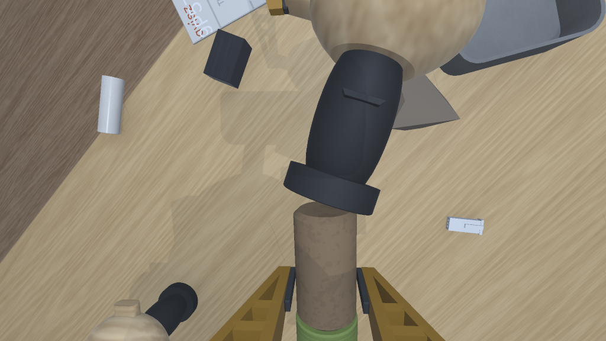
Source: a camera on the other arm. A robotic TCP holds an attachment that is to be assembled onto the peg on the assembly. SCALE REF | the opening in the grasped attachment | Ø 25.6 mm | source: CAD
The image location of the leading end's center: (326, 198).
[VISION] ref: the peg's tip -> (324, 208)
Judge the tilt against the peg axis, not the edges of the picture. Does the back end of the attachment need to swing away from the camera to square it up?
No

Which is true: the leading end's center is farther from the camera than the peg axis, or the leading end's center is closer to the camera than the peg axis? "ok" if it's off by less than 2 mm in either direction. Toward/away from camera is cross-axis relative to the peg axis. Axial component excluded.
Closer

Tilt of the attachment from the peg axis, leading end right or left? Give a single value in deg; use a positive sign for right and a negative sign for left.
-19

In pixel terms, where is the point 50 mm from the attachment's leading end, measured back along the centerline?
(371, 64)

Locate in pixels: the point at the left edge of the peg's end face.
(298, 208)

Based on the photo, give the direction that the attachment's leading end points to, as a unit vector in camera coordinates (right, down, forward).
[-0.31, 0.95, 0.06]

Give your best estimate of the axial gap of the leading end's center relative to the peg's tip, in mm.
6.0 mm

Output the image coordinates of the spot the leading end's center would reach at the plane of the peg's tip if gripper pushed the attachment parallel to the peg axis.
(327, 214)

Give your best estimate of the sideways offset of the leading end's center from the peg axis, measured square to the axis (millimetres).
7.0 mm

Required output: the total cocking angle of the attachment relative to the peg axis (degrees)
21°
